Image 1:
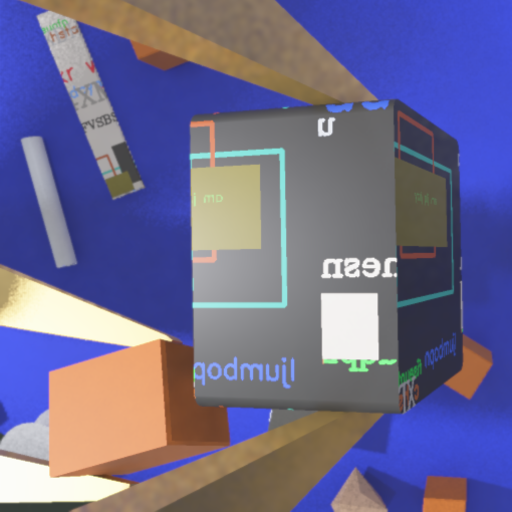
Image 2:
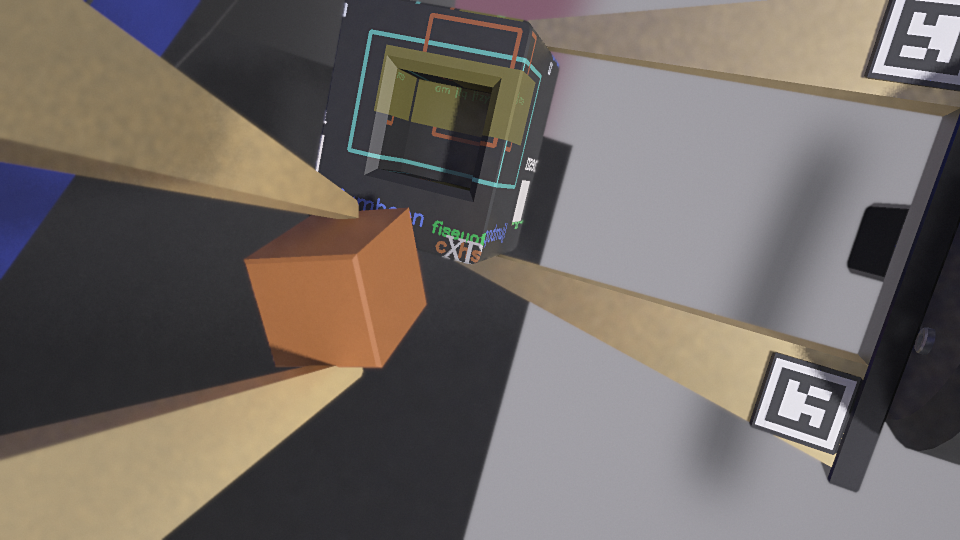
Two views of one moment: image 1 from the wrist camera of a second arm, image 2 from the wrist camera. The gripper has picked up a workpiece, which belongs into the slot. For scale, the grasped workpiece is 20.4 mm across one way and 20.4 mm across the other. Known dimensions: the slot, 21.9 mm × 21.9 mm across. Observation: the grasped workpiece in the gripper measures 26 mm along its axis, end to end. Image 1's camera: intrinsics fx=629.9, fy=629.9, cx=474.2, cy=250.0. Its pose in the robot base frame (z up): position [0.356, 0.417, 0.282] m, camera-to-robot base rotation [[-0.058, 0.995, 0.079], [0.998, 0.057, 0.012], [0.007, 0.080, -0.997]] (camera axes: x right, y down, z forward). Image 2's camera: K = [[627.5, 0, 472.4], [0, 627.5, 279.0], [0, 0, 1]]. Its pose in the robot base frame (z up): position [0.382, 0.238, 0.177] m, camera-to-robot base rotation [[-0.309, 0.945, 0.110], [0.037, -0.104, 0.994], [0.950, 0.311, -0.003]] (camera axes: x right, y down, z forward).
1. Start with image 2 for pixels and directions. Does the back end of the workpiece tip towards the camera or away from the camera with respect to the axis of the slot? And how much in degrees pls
2 degrees towards

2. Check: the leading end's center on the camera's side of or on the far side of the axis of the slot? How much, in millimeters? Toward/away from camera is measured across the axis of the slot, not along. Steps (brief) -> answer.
Image 2: leading end at (371, 258), slot at (430, 128)
Image 1: leading end at (199, 393), slot at (246, 255)
Let g be the gap along the axis, d the offset away from image 2's camera, and s the offset downward in image 2
s ≈ 27.1 mm
In image 2 it looks 4.0 mm out along the axis: 0.36 g + 0.9 d - 0.26 s = 4.0
In image 1 it looks 9.7 mm out along the axis: 0.84 g - 0.53 d + 0.11 s = 9.7
Solving: g = 12.6 mm, d = 7.2 mm
Answer: 7.2 mm to the far side

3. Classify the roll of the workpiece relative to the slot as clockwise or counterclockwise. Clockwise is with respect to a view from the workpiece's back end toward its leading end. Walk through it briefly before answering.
Across its leading end, its midline runs from (361, 212) to (380, 301)
Matched to the slot, that would run from (375, 214) to (367, 299)
So it's rolled about 17° counterclockwise
Answer: Counterclockwise

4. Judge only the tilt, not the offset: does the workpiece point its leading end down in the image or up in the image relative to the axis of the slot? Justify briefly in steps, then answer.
Leading end at (371, 258)
20 mm back along its center line: (327, 300)
If it were straight, that would be at (321, 268)
The difference has a component of 32.2 px down in the image
At about 5.72 px/mm, that's 32.2 / 5.72 = 5.6 mm
Its back end leans asin(5.6 / 20) = 16° that way, so its leading end points up in the image
Answer: Up

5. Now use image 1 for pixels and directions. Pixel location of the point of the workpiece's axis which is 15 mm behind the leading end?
(134, 412)

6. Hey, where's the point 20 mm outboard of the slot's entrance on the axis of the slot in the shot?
(159, 257)

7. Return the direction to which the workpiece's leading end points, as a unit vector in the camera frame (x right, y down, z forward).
[0.95, -0.29, -0.12]

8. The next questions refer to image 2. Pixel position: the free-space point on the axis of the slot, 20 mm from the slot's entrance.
(392, 116)

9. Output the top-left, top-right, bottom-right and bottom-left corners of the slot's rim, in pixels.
(393, 66), (490, 85), (466, 190), (373, 168)

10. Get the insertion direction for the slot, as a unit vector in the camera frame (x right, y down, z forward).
[0.28, -0.12, 0.95]

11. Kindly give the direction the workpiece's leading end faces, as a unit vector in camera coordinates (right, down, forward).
[0.24, -0.40, 0.89]

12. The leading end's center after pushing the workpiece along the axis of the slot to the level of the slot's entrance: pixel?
(396, 253)

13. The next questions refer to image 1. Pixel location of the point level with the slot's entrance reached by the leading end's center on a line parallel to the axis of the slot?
(254, 395)
